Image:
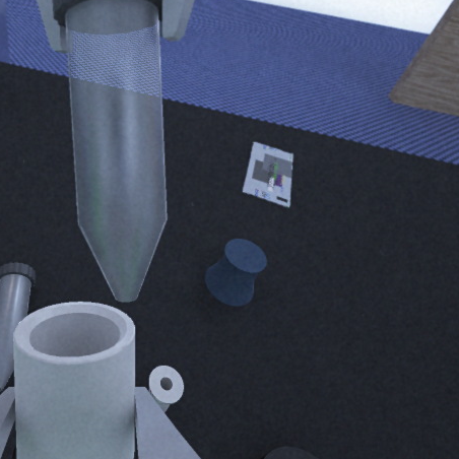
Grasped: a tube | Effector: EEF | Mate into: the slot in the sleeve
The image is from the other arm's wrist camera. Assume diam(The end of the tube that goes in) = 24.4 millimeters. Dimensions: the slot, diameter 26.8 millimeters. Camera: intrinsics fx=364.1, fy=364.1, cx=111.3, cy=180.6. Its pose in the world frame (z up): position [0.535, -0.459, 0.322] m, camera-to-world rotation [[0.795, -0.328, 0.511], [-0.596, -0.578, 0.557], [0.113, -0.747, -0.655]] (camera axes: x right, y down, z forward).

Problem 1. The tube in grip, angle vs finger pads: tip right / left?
Right
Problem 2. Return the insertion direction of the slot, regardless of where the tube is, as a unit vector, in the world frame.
[-0.27, -0.52, -0.81]
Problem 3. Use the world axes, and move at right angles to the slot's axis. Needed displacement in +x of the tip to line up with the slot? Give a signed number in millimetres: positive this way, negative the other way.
-9.2
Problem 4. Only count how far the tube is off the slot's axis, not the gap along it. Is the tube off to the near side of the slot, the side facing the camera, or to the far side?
near
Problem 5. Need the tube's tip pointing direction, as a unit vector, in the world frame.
[-0.24, -0.56, -0.79]
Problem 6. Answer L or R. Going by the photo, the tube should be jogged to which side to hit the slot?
L
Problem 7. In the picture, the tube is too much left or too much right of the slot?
Too much right
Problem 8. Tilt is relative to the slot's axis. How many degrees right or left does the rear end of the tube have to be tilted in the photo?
3° right.
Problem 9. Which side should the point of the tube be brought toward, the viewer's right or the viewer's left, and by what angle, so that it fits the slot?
The viewer's left, 3°
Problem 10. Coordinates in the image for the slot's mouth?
(75, 327)
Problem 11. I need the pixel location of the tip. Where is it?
(126, 297)
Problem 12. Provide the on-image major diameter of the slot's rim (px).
91 px
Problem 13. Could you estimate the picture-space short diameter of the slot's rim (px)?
45 px
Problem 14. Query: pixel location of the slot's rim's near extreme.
(71, 352)
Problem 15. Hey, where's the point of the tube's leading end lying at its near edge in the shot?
(127, 302)
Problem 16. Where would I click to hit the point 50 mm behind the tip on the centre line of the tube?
(116, 118)
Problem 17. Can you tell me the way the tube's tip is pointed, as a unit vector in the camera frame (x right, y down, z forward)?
[0.05, 1.00, 0.08]
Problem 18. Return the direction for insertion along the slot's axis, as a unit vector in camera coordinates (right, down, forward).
[0.00, 0.99, 0.10]
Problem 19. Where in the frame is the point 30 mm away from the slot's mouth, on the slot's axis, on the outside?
(74, 227)
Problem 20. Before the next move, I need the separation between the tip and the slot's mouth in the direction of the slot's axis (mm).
11.2 mm
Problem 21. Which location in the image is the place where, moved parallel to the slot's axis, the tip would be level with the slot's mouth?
(126, 335)
